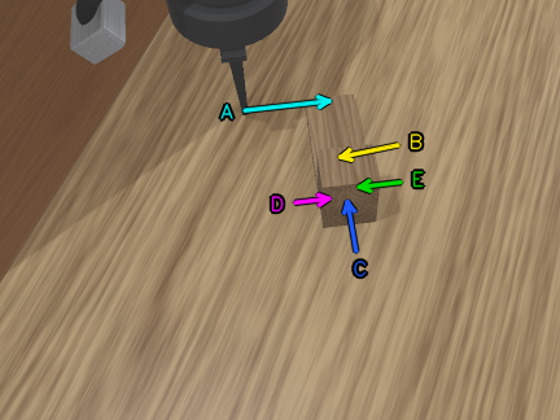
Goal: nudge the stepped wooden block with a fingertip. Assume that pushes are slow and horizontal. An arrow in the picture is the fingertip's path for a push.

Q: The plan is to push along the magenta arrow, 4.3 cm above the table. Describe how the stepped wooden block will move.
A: It slides, and turns counterclockwise by about 5° (seen from above).
